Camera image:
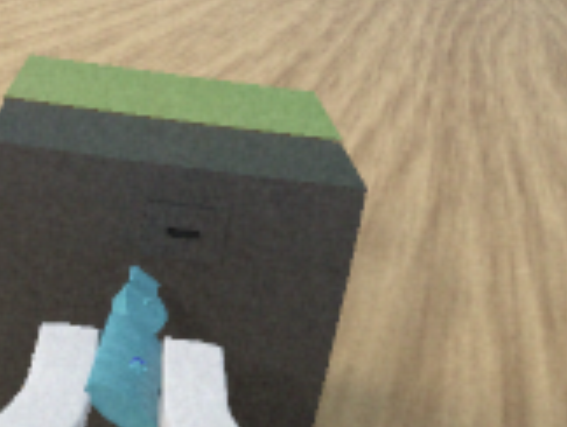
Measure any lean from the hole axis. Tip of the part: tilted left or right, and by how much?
Right by 3°
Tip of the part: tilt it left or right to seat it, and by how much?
Left by 3°
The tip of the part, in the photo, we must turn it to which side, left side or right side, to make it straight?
left
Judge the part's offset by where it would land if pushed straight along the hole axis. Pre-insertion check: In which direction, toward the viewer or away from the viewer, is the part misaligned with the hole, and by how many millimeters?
Away from the viewer, 6 mm
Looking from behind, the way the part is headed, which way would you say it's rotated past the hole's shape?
Clockwise.
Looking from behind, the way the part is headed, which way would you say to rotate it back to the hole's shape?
Counterclockwise.
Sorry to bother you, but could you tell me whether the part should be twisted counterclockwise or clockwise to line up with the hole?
Counterclockwise
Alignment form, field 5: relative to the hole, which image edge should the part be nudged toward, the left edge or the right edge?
Right edge
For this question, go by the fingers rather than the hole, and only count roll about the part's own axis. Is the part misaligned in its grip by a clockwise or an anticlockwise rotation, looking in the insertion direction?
Clockwise
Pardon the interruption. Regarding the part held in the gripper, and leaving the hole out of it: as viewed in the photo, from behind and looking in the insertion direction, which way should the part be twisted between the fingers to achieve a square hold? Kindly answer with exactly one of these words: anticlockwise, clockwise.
anticlockwise
